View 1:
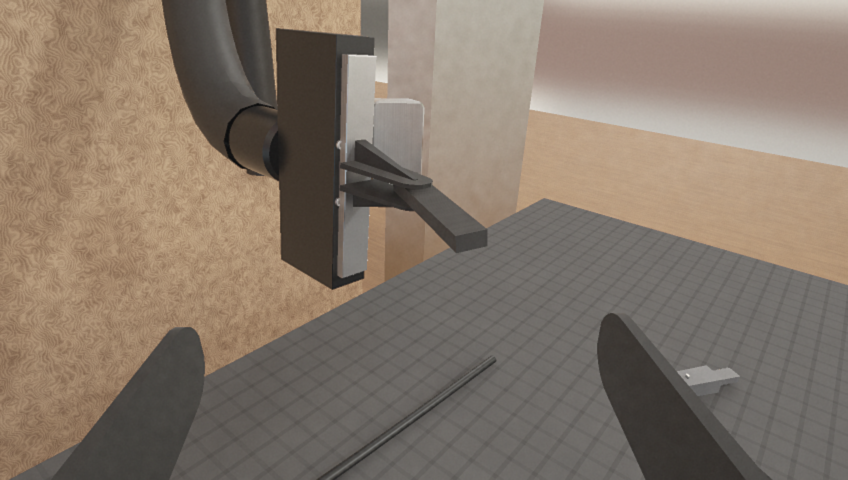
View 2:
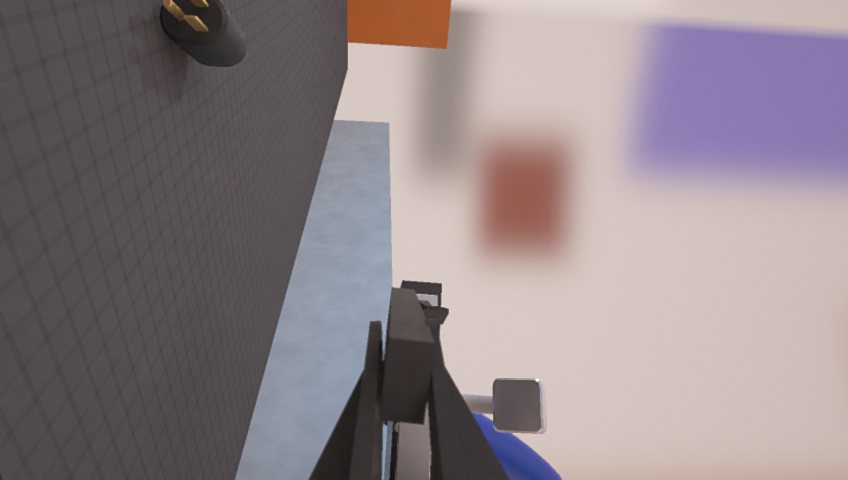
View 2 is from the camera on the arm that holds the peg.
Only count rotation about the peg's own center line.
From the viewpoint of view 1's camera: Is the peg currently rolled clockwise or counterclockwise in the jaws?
counterclockwise

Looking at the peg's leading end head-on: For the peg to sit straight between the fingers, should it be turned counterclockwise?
no
